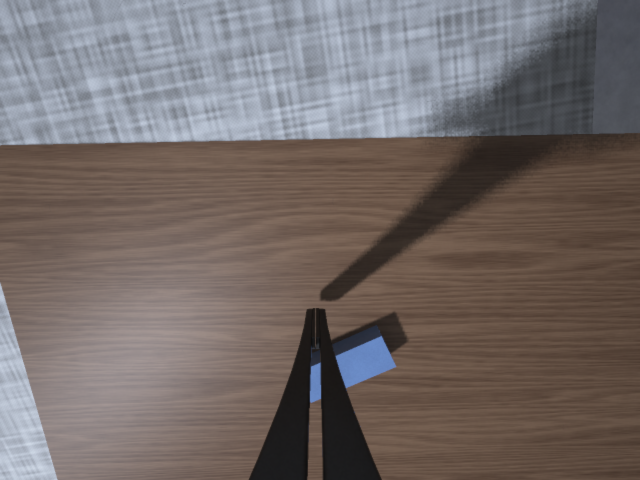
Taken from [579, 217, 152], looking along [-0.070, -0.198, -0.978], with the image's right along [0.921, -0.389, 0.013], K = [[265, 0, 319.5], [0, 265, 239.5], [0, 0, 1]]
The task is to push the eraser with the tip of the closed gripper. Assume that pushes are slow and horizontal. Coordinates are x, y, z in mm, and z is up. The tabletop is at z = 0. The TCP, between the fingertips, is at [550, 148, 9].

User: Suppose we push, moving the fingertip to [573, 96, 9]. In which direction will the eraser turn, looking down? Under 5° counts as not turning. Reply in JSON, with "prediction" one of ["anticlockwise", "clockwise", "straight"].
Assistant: {"prediction": "clockwise"}

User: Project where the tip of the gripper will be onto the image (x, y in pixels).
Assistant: [383, 370]
